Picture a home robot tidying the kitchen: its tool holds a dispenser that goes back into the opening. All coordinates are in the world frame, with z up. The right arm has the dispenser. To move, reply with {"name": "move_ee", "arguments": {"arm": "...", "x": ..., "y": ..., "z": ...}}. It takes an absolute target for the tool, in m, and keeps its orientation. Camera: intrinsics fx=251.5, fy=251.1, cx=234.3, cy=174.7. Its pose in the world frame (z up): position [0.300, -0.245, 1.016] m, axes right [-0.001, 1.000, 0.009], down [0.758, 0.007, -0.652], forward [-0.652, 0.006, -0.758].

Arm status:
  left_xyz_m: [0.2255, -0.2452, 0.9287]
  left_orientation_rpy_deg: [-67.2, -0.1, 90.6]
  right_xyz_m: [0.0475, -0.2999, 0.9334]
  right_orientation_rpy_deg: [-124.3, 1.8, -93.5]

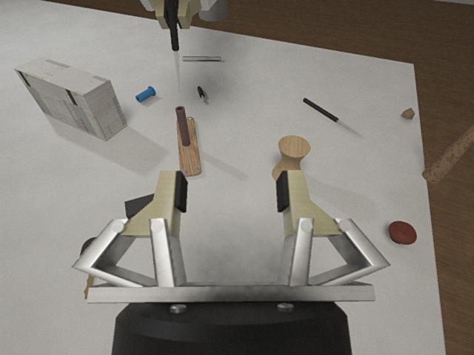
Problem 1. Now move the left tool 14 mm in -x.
{"name": "move_ee", "arguments": {"arm": "left", "x": 0.2115, "y": -0.2452, "z": 0.9287}}
